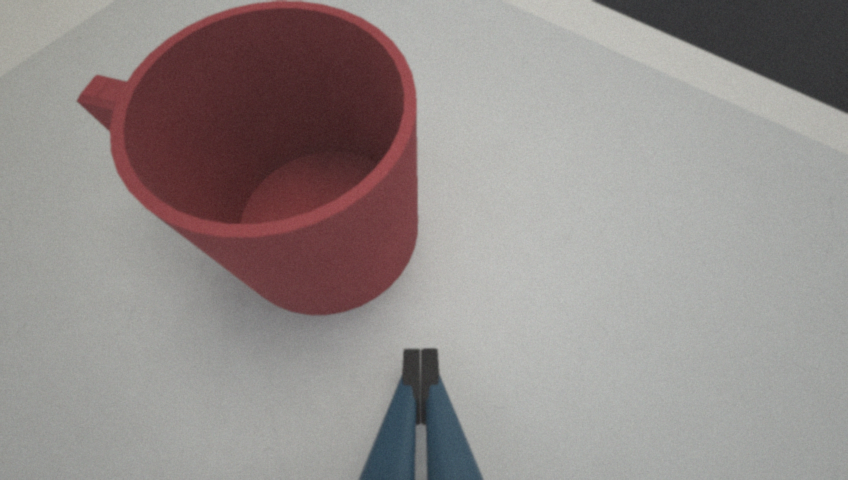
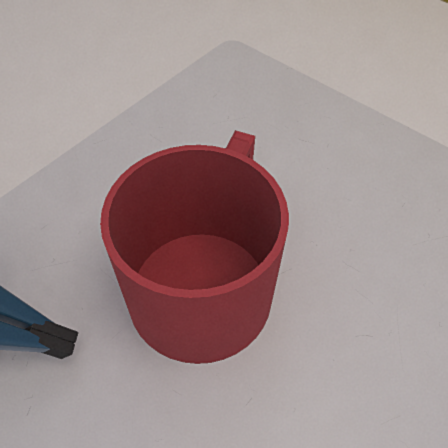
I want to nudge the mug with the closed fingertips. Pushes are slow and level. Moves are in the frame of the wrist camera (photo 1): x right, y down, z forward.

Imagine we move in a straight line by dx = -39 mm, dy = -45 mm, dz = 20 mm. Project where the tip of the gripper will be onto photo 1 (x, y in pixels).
(327, 238)

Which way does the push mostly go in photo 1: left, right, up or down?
up

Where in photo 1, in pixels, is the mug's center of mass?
(295, 184)

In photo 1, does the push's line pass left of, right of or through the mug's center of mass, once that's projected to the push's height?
Through it

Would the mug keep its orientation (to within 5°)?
Yes

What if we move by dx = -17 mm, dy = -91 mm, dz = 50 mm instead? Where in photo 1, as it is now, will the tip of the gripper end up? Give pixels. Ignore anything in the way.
(386, 145)

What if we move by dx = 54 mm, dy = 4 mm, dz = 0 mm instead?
(565, 370)
